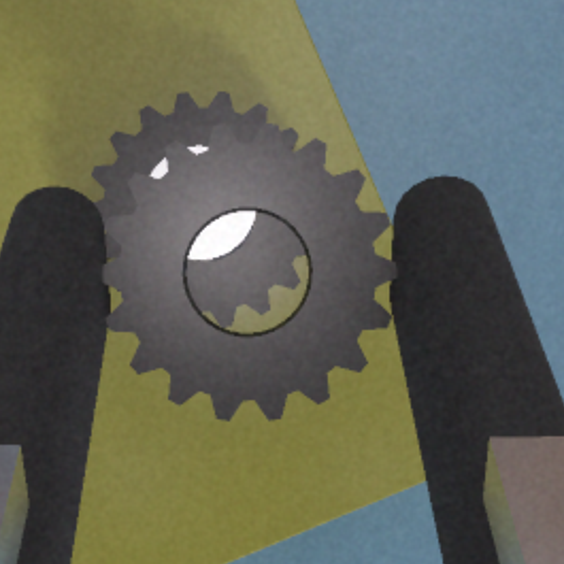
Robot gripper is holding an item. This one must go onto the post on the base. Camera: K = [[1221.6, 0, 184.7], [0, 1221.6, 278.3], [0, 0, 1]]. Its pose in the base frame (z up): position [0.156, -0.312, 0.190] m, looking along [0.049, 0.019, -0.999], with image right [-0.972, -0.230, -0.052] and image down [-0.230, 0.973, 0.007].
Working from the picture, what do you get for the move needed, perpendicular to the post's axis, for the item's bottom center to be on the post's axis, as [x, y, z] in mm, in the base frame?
[7.5, -6.8, 0.0]
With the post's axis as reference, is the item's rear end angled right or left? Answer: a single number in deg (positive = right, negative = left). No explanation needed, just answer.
0
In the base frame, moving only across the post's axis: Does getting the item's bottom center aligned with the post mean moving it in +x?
yes
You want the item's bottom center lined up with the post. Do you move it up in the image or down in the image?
up
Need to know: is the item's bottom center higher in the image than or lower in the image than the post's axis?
lower
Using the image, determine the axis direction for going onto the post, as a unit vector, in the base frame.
[0.00, 0.00, -1.00]
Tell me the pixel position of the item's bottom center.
(247, 272)
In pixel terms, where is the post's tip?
(199, 202)
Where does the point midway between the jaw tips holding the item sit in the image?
(248, 259)
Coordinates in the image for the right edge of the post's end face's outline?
(256, 202)
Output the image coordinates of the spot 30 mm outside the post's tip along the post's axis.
(187, 185)
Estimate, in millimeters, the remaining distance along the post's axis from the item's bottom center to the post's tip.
Can't tell exactly from nearly end-on: roughly 0 to 13 mm. A look from the side would settle it.
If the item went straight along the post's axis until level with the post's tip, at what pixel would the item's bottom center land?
(247, 272)
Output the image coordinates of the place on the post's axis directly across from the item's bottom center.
(197, 199)
